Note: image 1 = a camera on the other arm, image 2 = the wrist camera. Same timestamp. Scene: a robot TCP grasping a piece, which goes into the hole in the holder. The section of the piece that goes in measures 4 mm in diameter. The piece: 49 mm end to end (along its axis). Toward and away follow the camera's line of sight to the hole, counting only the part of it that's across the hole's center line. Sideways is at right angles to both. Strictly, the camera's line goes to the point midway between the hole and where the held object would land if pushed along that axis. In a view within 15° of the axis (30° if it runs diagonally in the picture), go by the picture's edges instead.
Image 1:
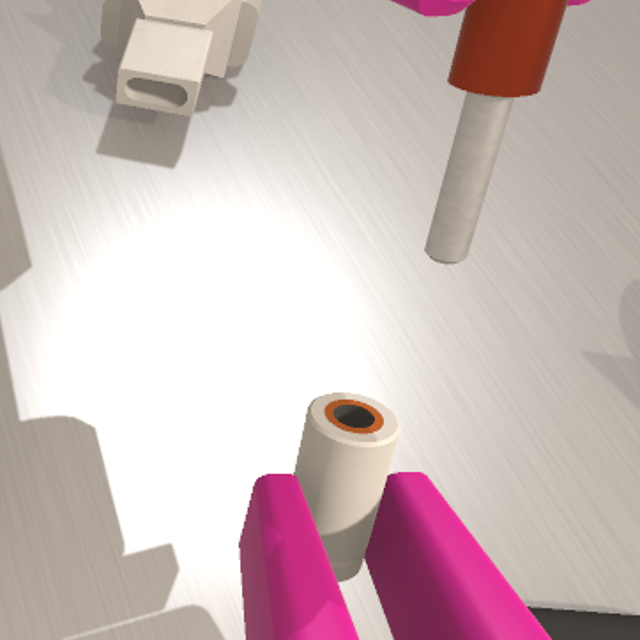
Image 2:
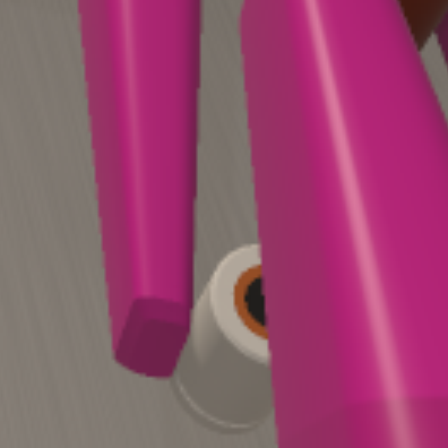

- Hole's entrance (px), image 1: (353, 416)
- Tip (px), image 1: (444, 258)
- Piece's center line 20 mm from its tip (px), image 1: (499, 62)
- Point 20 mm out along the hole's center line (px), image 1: (390, 269)
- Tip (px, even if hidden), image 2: (288, 157)
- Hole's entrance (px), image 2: (271, 302)
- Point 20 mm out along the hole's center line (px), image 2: (325, 222)
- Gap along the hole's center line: 23.1 mm
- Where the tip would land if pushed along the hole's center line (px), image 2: (232, 255)
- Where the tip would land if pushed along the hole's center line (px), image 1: (394, 434)
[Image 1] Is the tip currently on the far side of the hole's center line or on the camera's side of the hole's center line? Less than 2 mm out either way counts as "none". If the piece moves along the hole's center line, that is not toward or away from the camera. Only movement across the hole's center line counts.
none
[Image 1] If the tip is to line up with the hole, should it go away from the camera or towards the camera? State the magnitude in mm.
Away, 1.4 mm
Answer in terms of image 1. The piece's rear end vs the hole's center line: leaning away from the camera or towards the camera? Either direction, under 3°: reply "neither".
neither
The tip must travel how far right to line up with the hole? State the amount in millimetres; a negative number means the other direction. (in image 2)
4.7
